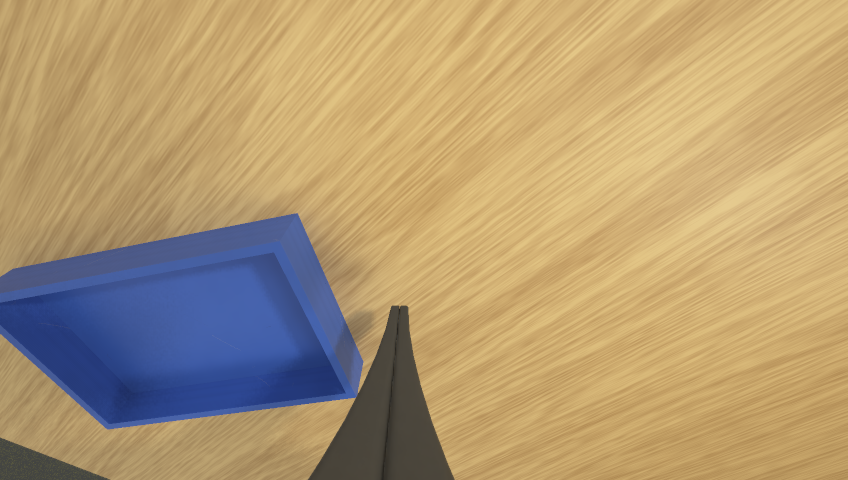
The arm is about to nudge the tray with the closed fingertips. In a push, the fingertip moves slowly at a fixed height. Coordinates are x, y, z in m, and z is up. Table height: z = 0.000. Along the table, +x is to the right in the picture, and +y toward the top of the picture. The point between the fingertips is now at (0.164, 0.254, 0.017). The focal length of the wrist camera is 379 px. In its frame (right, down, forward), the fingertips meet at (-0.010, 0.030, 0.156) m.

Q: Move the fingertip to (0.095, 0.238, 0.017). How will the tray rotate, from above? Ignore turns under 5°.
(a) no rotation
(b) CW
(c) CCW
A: a

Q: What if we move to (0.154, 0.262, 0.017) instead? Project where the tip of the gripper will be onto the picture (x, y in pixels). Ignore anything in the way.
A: (372, 299)
